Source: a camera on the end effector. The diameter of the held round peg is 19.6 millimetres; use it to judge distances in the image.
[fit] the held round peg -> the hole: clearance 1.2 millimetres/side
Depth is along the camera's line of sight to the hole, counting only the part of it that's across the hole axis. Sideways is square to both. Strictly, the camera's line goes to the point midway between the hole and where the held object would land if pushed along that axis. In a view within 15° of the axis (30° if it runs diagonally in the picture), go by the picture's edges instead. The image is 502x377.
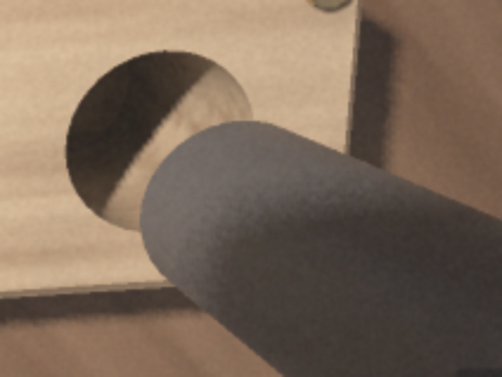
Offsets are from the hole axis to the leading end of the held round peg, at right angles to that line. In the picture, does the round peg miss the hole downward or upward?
It misses downward in the picture.
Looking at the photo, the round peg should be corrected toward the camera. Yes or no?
Yes
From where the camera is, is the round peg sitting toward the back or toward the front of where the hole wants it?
back
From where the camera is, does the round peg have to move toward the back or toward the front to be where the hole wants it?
front
